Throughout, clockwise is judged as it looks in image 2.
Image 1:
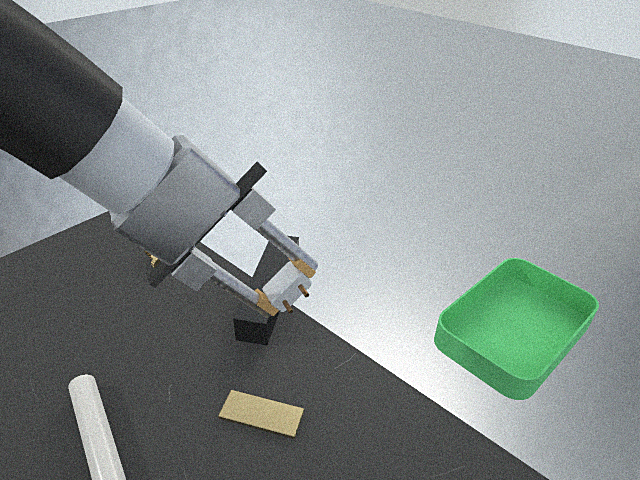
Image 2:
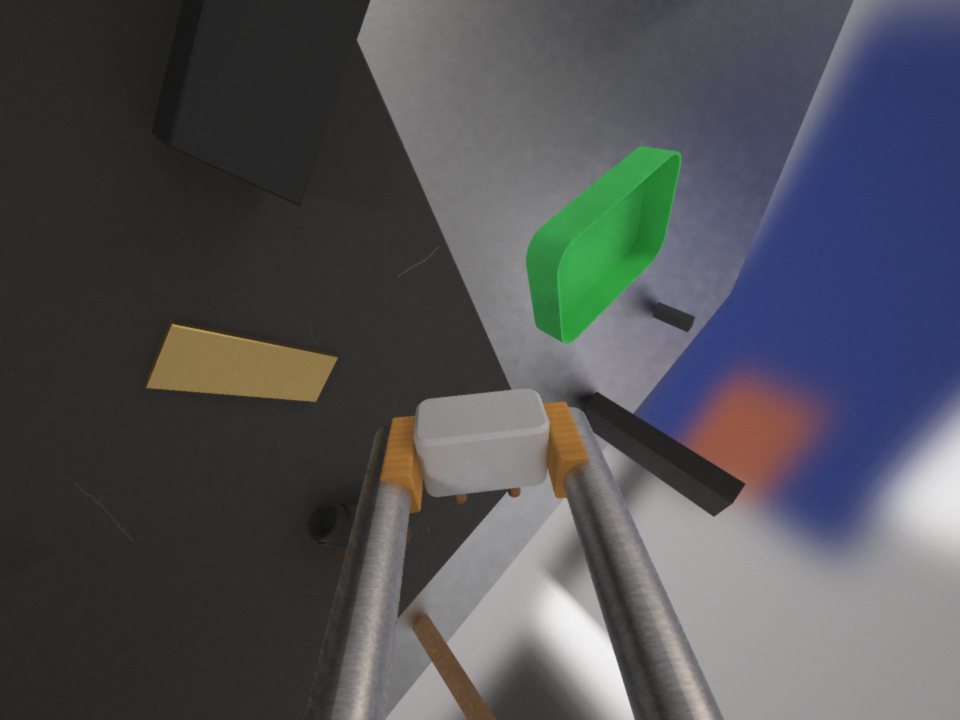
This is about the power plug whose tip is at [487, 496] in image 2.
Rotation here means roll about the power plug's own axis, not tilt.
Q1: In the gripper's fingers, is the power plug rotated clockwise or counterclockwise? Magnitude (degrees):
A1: 1° counterclockwise
